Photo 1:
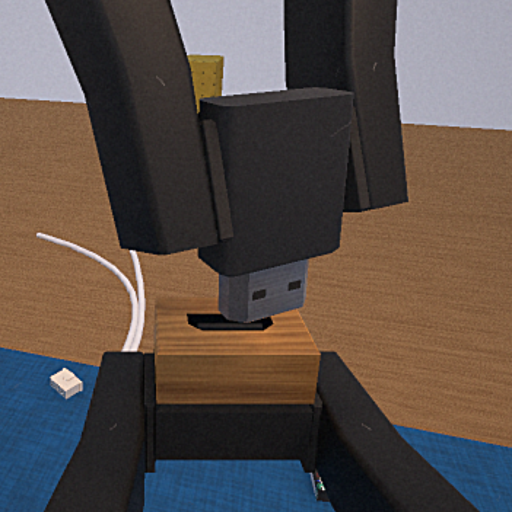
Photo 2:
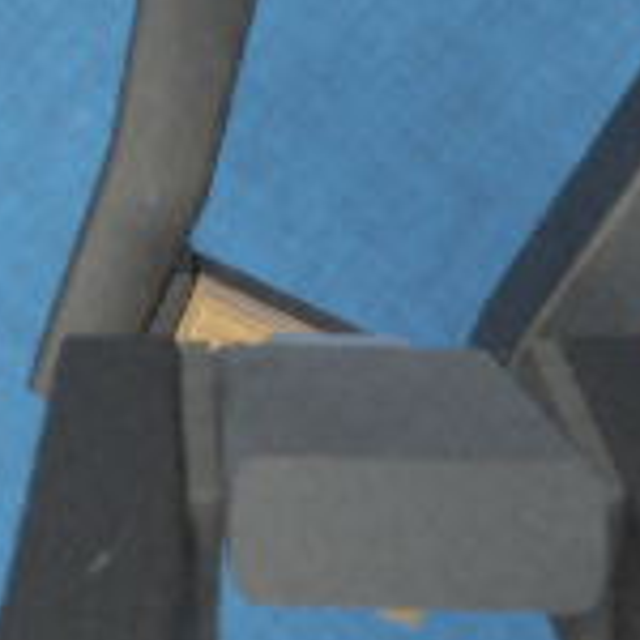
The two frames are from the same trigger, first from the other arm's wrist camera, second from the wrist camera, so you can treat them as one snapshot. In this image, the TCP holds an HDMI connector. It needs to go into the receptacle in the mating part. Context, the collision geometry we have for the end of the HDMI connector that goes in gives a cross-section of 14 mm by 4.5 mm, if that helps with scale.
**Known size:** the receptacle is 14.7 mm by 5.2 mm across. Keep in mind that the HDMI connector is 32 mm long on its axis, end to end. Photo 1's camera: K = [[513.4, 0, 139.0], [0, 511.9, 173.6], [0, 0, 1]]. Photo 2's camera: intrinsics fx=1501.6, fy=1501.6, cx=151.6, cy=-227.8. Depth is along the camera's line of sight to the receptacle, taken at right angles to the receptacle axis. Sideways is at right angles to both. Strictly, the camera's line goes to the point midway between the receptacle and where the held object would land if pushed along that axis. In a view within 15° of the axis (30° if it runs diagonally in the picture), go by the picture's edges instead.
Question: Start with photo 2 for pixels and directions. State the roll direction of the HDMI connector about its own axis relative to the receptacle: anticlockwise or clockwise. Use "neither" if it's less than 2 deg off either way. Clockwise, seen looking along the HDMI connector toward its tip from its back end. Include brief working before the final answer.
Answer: Across its tip, its midline runs from [241, 361] to [425, 366]
Matched to the receptacle, that would run from [249, 324] to [417, 403]
So it's rolled about 23° anticlockwise
=> anticlockwise
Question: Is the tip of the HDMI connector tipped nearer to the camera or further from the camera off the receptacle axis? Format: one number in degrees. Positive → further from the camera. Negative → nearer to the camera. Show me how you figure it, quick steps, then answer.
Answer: If it were straight, the HDMI connector would be seen about 16° from end-on
It's seen about 18° from end-on
Its back end leans 18 - 16 = 2° further from the camera, so its tip points nearer to the camera
=> -2
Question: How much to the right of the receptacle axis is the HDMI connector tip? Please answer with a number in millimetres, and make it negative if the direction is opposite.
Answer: 4.7
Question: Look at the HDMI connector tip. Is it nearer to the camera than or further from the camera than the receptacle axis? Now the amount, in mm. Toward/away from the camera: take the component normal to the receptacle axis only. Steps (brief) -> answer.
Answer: Photo 2: tip at [333, 363], receptacle at [310, 462]
Photo 1: tip at [266, 308], receptacle at [230, 322]
Let g be the gap along the axis, d the offset away from photo 2's camera, and s the offset to the right in photo 2
s ≈ 4.7 mm
In photo 2 it looks -5.8 mm out along the axis: 0.31 g + 0.95 d - 0.05 s = -5.8
In photo 1 it looks 2.6 mm out along the axis: 0.83 g + 0.28 d - 0.48 s = 2.6
Solving: g = 8.8 mm, d = -8.7 mm
=> nearer, 8.7 mm
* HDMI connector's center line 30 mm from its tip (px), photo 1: [276, 110]
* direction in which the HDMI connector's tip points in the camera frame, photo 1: [0.03, 0.96, 0.29]
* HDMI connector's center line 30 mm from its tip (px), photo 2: [411, 520]
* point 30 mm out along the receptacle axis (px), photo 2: [367, 621]
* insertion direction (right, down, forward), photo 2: [-0.01, 0.13, 0.99]
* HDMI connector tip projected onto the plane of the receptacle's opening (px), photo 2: [319, 336]
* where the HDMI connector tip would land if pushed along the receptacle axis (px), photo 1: [261, 357]
